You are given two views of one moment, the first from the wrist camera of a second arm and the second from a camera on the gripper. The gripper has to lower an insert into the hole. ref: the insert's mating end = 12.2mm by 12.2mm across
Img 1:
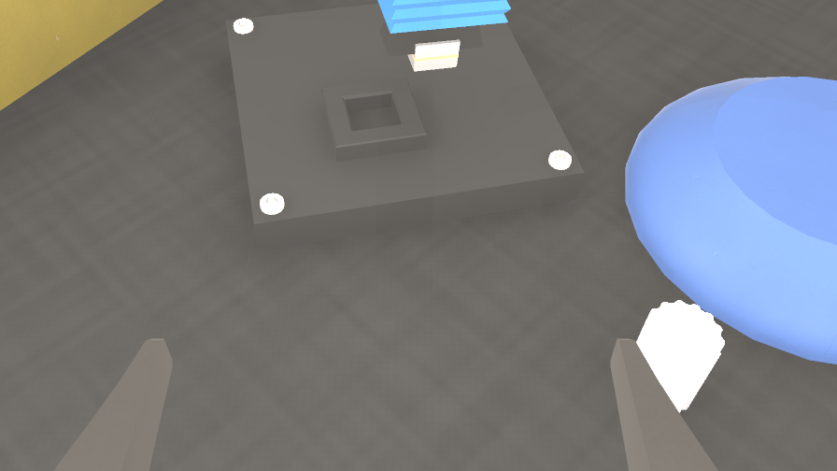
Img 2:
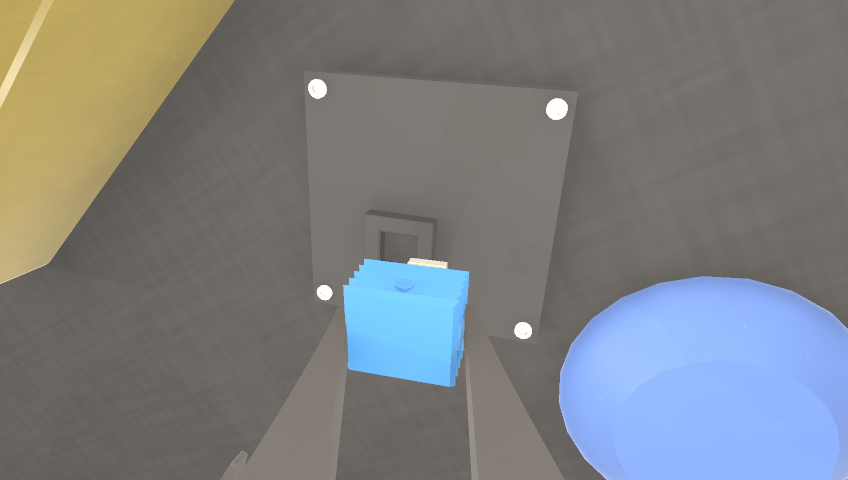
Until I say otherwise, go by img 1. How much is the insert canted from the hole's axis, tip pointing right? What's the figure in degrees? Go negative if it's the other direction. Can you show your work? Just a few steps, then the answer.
Tip at (429, 56)
10 mm back along its center line: (432, 26)
If it were straight, that would be at (430, 25)
The difference has a component of 1.9 px right
At about 3.72 px/mm, that's 1.9 / 3.72 = 0.5 mm
Its rear end leans asin(0.5 / 10) = 3° that way, so its tip points left
So: -3
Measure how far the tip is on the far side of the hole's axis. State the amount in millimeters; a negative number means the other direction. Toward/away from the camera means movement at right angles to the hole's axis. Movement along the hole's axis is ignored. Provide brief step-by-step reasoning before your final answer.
Img 1: tip at (429, 56), hole at (372, 109)
Img 2: tip at (429, 275), hole at (397, 252)
Let g be the gap along the axis, d the offset away from img 1's camera, and s the offset to the right in img 1
s ≈ 15.8 mm
In img 1 it looks 14.7 mm out along the axis: 0.76 g + 0.65 d - 0.03 s = 14.7
In img 2 it looks -0.7 mm out along the axis: 0.5 g - 0.81 d - 0.31 s = -0.7
Solving: g = 16.0 mm, d = 4.7 mm
So: +4.7
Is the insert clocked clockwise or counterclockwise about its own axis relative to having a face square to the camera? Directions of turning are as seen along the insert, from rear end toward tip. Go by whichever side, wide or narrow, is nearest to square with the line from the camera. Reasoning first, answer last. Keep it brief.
Across its tip, its midline runs from (409, 58) to (449, 54)
Square to the camera, that would run from (408, 53) to (450, 58)
So it's rolled about 19° counterclockwise
So: counterclockwise
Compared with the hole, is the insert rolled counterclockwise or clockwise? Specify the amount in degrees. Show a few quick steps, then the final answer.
Across its tip, its midline runs from (409, 58) to (449, 54)
Matched to the hole, that would run from (409, 57) to (449, 54)
So it's rolled about 1° counterclockwise
So: 1° counterclockwise
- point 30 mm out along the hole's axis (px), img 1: (371, 21)
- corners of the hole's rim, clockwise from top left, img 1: (344, 97), (391, 91), (401, 122), (353, 129)
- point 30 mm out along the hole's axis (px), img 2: (366, 288)
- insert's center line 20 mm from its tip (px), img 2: (414, 306)
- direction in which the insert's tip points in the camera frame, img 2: [0.23, -0.39, 0.89]
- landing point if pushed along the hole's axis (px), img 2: (440, 256)
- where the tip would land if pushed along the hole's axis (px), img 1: (427, 100)
